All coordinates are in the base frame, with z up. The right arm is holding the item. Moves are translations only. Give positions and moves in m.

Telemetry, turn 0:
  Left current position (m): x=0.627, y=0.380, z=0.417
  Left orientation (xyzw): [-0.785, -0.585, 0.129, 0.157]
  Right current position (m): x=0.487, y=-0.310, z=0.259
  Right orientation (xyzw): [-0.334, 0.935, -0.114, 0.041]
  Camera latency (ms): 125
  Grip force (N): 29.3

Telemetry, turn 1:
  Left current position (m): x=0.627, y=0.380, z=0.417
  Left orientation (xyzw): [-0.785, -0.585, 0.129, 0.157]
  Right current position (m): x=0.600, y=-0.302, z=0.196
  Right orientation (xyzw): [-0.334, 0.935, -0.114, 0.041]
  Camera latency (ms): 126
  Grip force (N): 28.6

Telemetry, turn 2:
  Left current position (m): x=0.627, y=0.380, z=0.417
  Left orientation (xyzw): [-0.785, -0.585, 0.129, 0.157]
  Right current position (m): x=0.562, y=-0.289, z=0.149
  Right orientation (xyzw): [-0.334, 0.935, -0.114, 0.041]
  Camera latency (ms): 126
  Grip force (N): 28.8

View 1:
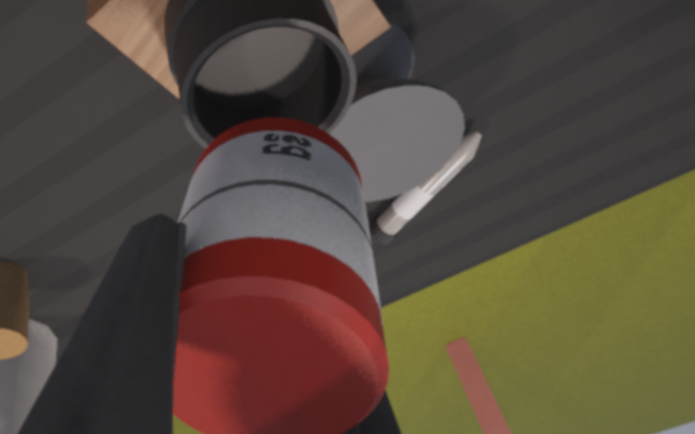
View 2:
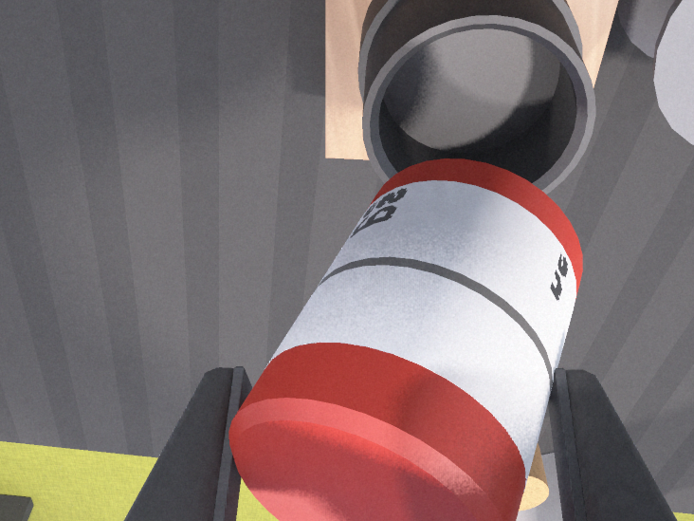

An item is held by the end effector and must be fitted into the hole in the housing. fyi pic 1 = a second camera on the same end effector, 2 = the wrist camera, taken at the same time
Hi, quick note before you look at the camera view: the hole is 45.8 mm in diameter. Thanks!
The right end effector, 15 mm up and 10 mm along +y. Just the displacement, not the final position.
x=0.000, y=0.010, z=0.015
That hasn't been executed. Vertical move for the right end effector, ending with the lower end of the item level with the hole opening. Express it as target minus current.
x=0.000, y=0.000, z=-0.037
